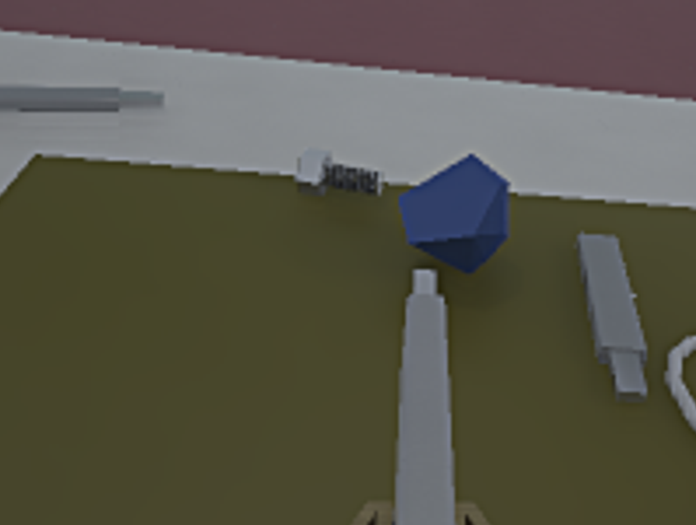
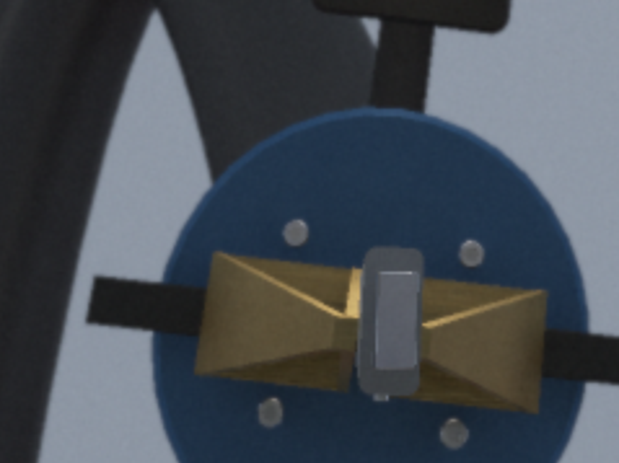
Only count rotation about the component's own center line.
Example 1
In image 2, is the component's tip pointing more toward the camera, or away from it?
Toward
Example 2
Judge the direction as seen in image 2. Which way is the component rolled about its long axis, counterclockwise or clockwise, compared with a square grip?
Counterclockwise
